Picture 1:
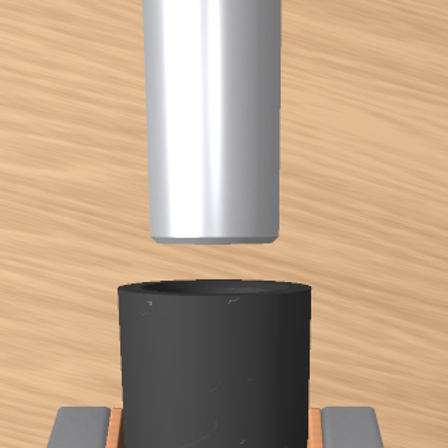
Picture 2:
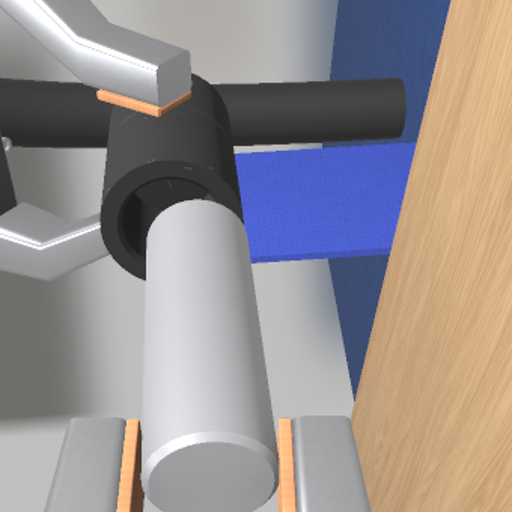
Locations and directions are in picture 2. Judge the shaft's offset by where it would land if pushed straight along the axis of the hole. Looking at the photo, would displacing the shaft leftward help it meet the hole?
Yes
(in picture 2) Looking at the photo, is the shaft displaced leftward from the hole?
No
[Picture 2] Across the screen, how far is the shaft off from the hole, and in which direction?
5.3 mm to the right
